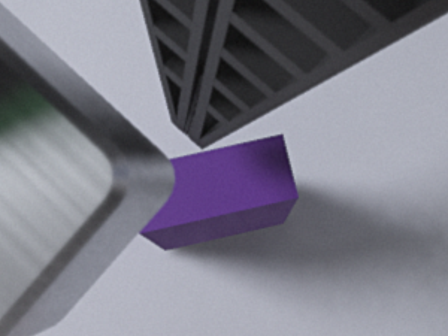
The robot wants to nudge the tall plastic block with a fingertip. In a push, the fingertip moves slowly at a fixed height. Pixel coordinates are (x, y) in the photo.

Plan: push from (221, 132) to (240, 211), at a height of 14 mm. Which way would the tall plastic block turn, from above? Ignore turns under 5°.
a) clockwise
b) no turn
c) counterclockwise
a
